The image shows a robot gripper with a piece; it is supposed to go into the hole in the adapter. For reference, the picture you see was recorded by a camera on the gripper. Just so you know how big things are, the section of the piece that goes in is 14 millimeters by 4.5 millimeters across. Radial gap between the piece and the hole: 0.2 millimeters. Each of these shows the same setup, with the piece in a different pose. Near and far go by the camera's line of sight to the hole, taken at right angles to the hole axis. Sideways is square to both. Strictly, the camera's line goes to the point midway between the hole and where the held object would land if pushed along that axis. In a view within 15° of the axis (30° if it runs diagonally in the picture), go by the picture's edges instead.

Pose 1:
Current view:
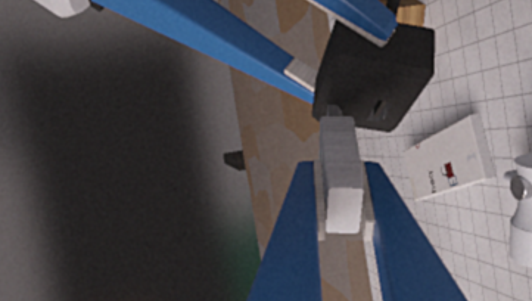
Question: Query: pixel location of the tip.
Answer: (333, 124)

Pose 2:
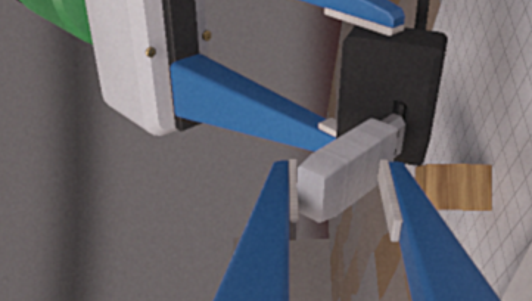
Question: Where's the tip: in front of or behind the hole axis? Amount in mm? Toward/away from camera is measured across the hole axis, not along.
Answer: 3.4 mm behind
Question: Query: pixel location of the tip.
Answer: (397, 136)

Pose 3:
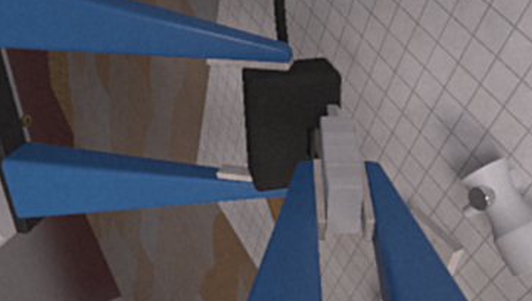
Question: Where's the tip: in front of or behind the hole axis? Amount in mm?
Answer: 5.2 mm in front
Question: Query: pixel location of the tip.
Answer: (333, 124)

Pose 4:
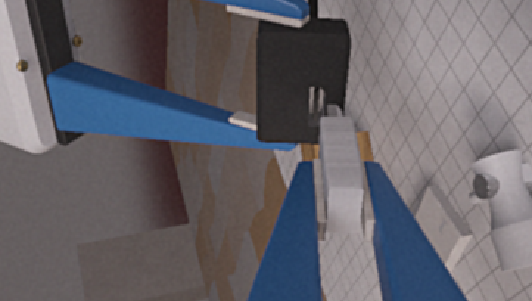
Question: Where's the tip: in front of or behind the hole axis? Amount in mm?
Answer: 0.9 mm behind
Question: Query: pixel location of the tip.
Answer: (333, 124)

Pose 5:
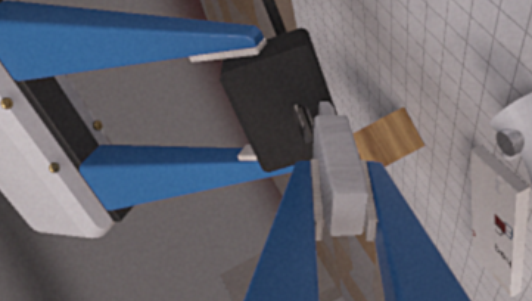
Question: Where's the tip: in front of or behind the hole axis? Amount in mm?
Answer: 1.7 mm in front
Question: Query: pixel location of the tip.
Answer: (325, 121)

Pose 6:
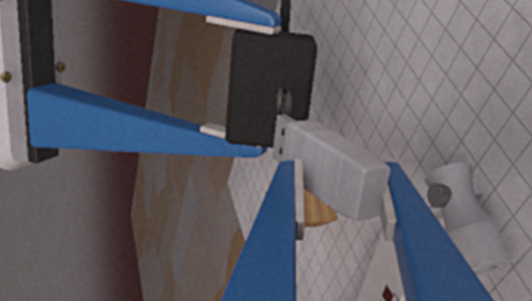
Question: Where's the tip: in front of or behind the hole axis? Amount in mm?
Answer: 0.6 mm behind
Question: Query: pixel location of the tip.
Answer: (280, 135)

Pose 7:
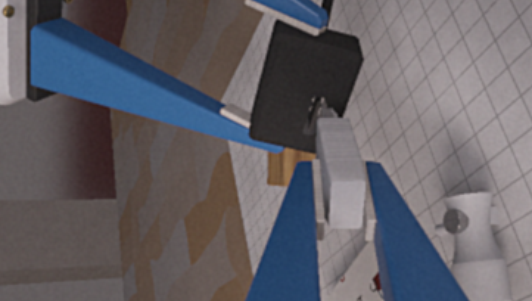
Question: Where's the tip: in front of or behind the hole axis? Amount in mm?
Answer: 1.2 mm in front
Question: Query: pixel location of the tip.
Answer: (329, 128)

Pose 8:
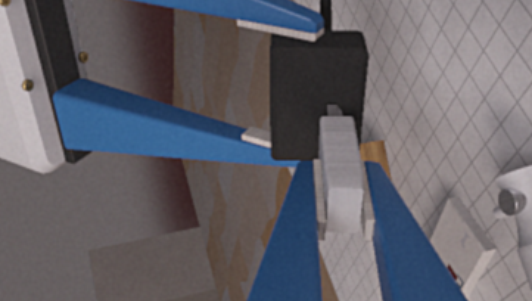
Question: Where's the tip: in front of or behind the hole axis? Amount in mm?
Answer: 0.0 mm
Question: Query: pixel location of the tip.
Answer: (333, 124)
